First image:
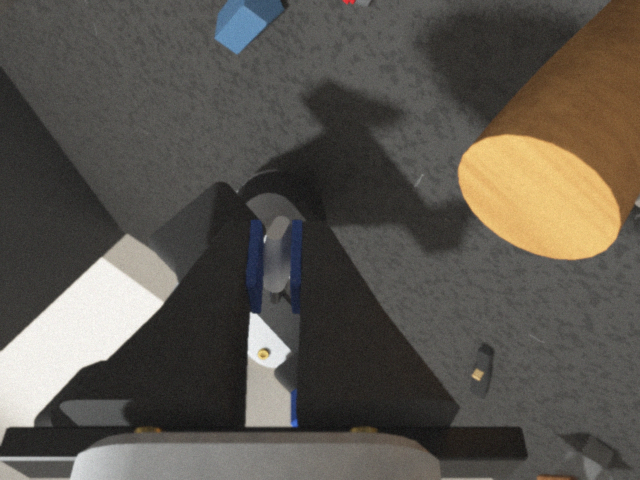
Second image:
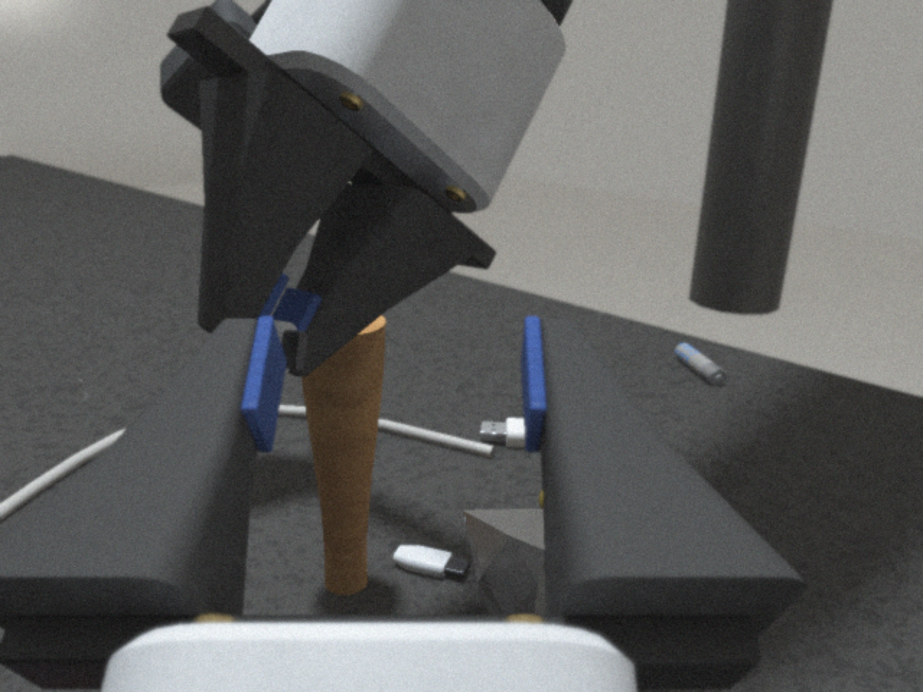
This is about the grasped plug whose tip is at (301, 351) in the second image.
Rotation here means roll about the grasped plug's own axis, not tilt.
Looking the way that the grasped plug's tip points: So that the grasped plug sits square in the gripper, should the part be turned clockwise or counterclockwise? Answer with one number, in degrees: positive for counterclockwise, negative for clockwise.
19
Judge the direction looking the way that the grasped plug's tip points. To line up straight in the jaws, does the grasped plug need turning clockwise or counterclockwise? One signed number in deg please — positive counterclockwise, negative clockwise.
19
